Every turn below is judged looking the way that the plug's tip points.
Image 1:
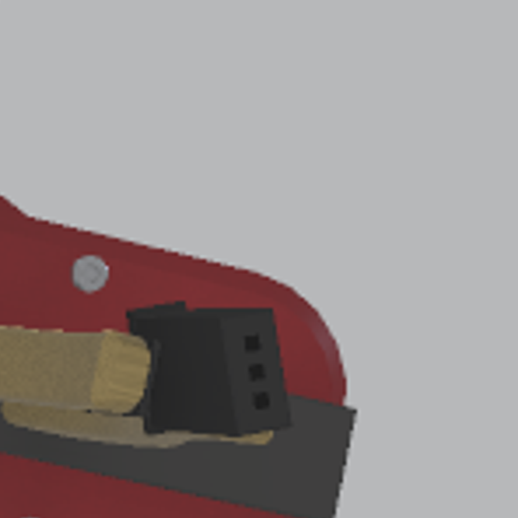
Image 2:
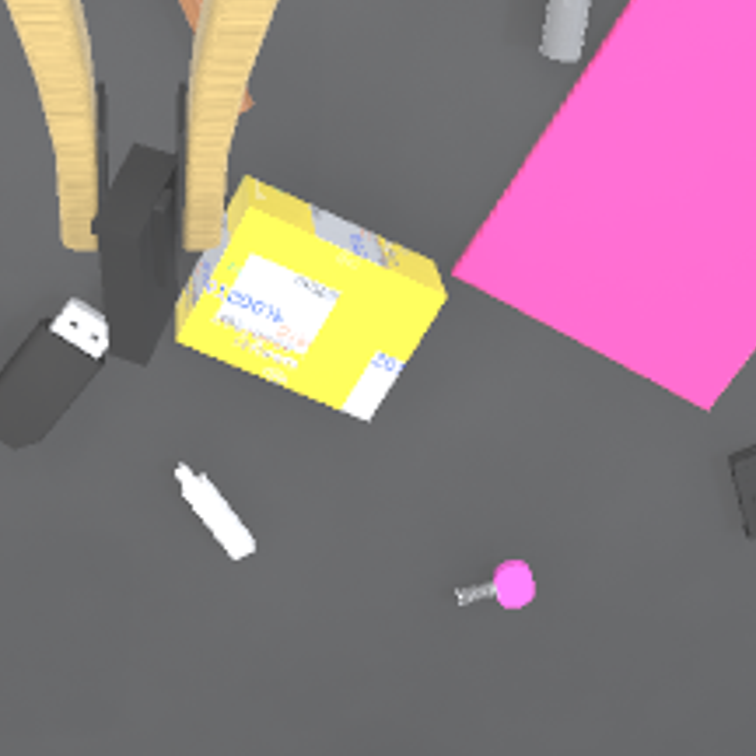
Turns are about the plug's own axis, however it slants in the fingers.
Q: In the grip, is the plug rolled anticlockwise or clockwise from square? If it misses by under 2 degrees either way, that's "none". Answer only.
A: clockwise
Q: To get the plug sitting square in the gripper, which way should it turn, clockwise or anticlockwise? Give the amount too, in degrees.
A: 22 degrees anticlockwise
